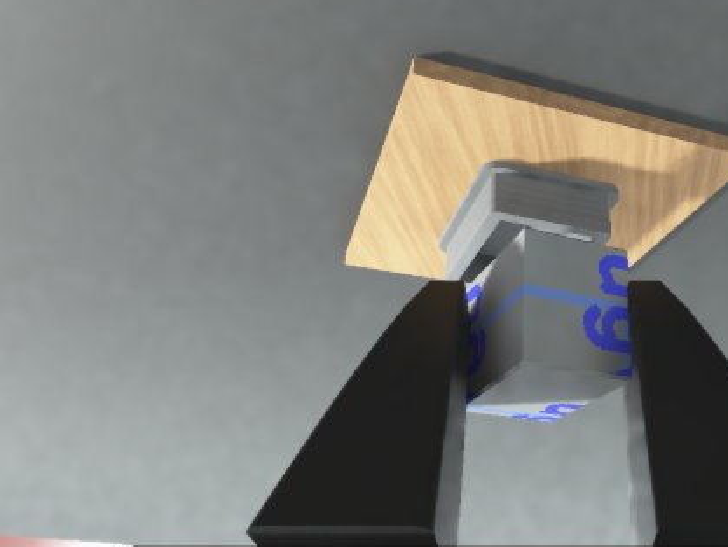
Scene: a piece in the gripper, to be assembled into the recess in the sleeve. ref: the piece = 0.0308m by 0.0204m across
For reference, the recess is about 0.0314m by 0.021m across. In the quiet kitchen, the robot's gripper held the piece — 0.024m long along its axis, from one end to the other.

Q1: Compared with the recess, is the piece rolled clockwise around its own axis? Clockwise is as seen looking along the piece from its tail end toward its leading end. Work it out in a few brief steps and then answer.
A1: Across its leading end, its midline runs from [492, 261] to [584, 280]
Matched to the recess, that would run from [491, 263] to [585, 278]
So it's rolled about 4° clockwise
=> yes
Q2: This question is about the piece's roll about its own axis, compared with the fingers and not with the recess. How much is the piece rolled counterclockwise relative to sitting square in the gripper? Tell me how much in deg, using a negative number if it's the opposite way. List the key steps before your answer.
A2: Across its leading end, its midline runs from [492, 261] to [584, 280]
Square in the fingers, that would run from [489, 271] to [590, 271]
So it's rolled about 26° clockwise
=> -26
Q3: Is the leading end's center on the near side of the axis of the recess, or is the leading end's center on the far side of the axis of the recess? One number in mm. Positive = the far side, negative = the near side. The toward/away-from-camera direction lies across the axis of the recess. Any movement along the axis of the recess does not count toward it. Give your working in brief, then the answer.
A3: Leading end at [539, 271], recess at [523, 261]
Gap along the axis ≈ 10.8 mm
Pushed straight in, it lands at [539, 221]
Its miss has a component of 39.2 px to the near side
Scale that way ≈ 2.2 px/mm
Offset = 39.2 / 2.2 = 17.8 mm
=> -17.8
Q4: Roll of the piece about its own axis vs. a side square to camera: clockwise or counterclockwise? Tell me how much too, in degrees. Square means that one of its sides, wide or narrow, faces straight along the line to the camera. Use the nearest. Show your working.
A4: Across its leading end, its midline runs from [492, 261] to [584, 280]
Square to the camera, that would run from [489, 271] to [590, 271]
So it's rolled about 25° clockwise
=> clockwise, 25 degrees
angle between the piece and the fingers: 14 degrees
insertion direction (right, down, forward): [0.00, -0.87, 0.48]
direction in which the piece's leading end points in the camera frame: [0.00, -0.87, 0.48]
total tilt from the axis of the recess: 0 degrees
